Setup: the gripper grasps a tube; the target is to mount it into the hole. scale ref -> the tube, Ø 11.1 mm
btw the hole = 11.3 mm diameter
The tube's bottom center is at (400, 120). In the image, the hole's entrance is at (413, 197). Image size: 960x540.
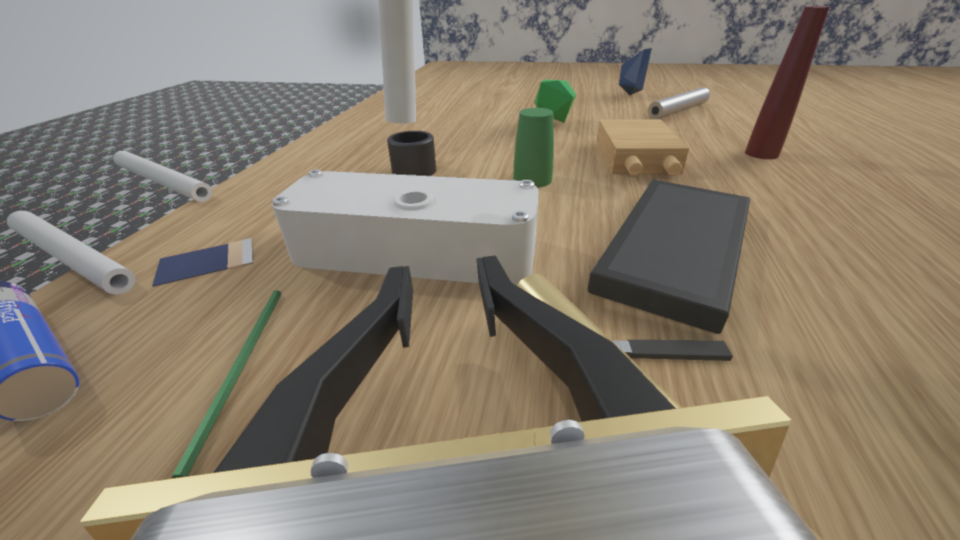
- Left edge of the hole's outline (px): (399, 199)
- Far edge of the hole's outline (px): (412, 191)
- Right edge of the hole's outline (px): (427, 196)
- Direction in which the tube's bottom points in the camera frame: [-0.05, 0.86, 0.51]
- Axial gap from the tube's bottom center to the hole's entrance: 30.5 mm
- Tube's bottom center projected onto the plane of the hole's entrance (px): (410, 196)
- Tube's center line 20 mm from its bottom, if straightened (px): (393, 60)

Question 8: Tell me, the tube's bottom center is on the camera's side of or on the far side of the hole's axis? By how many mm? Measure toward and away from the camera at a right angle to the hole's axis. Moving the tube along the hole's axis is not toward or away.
1.3 mm to the far side

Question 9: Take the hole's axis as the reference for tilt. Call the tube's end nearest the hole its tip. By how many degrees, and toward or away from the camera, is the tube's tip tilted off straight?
4 degrees, toward the camera.

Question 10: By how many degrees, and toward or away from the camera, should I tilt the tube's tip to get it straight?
4 degrees, away from the camera.

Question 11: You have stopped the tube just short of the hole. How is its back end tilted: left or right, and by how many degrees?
Right, 5°

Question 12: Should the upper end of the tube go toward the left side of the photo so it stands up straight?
Yes
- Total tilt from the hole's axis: 6 deg
